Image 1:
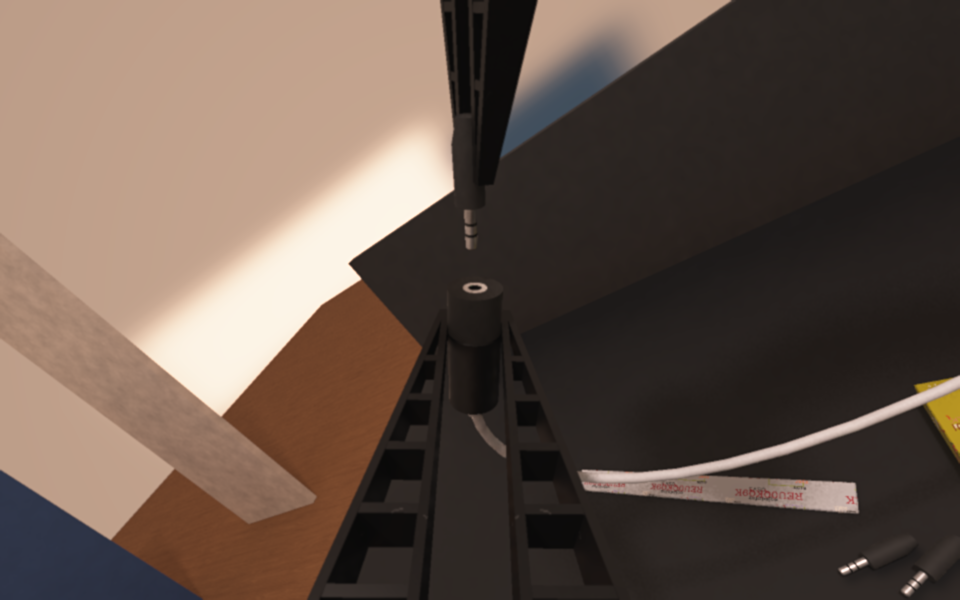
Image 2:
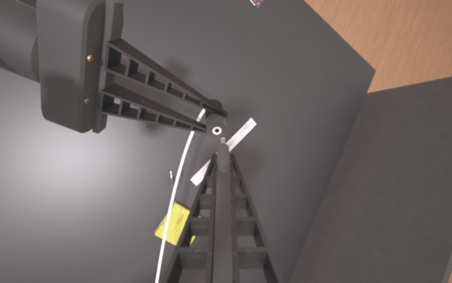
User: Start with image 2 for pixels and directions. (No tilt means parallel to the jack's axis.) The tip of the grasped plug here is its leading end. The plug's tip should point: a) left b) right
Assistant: a
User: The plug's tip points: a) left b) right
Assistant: b
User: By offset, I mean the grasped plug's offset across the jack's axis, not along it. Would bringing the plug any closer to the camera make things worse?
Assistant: No
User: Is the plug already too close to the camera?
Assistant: No
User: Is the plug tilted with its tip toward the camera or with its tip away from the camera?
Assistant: It's tilted 5° with its tip away from the camera.
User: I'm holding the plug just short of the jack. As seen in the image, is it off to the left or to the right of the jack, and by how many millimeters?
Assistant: To the right, 4 mm
